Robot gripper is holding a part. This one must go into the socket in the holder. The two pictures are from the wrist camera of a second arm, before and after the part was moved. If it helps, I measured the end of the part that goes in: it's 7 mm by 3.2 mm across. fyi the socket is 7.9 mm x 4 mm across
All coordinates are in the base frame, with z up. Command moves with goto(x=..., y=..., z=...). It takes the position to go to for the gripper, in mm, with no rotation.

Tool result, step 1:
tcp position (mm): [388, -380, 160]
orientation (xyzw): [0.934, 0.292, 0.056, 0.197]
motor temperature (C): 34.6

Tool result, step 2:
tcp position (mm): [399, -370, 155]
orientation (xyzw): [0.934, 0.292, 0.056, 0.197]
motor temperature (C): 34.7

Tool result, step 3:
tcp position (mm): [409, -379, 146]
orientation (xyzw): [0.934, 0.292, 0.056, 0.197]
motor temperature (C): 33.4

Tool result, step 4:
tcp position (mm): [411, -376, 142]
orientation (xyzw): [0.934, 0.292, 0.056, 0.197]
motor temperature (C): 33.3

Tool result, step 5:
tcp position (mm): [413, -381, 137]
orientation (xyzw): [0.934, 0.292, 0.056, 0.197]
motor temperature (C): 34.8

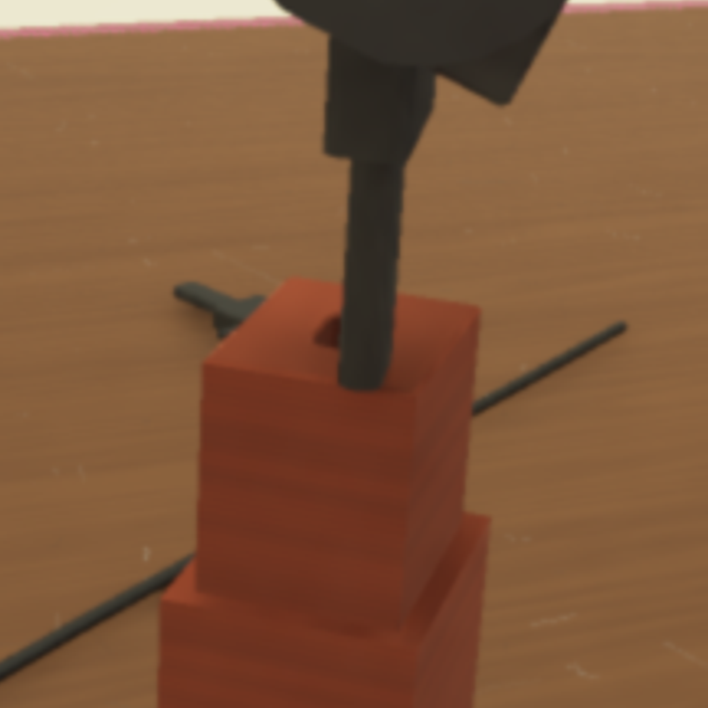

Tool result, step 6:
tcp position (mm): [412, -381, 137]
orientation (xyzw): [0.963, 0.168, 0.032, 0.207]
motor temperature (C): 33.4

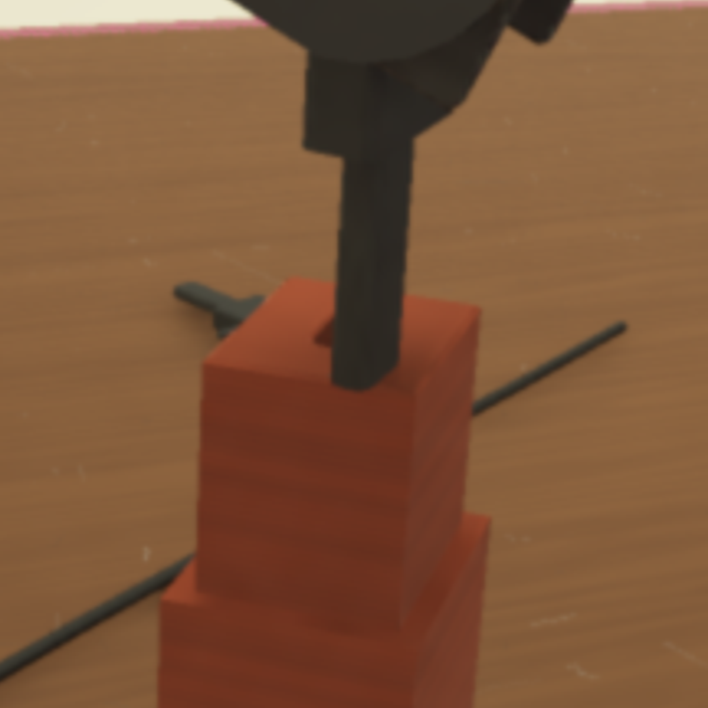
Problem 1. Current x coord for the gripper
412 mm
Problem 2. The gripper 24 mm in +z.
goto(x=412, y=-381, z=161)
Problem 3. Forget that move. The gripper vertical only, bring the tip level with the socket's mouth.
goto(x=412, y=-381, z=137)
